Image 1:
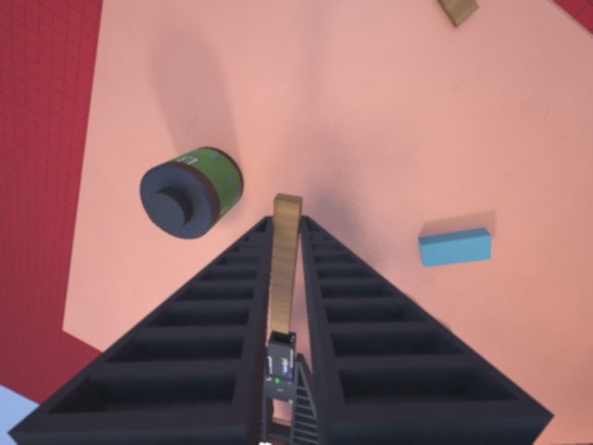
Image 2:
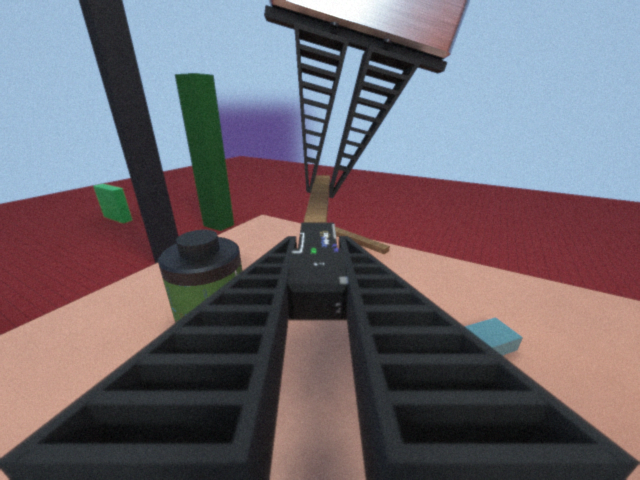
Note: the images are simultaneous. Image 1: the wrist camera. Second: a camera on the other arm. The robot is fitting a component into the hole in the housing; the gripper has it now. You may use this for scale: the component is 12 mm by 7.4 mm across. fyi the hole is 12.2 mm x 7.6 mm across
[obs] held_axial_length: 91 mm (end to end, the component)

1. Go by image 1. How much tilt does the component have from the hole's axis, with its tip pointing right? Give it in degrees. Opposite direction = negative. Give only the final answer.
-2

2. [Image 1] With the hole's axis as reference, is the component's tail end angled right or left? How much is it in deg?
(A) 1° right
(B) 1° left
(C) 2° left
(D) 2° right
D

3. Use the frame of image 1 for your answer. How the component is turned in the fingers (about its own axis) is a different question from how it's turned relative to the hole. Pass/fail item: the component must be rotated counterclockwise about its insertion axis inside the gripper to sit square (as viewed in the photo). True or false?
True

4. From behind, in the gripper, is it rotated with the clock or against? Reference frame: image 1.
with

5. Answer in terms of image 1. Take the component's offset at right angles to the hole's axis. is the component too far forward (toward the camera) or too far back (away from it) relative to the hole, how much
too far back, 1 mm

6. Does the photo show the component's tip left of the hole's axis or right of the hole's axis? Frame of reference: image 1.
left

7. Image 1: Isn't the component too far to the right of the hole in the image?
No

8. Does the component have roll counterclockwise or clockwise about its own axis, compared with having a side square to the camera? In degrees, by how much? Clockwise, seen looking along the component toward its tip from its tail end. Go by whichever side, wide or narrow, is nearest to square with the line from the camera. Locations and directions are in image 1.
clockwise, 13°

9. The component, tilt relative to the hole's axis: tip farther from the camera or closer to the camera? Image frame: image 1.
farther

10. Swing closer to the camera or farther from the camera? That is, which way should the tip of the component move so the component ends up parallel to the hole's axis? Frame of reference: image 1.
closer
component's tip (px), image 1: [280, 326]
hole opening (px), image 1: [282, 337]
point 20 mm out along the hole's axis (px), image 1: [282, 315]
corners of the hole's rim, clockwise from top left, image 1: [274, 331], [292, 334], [290, 344], [271, 340]
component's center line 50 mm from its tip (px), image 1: [284, 266]
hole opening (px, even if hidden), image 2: [317, 233]
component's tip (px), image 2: [314, 228]
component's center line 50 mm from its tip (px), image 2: [319, 196]
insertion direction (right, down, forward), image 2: [0.00, 0.43, -0.90]
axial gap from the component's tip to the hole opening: 9 mm
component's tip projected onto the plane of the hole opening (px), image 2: [314, 234]
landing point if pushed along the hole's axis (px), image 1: [280, 336]
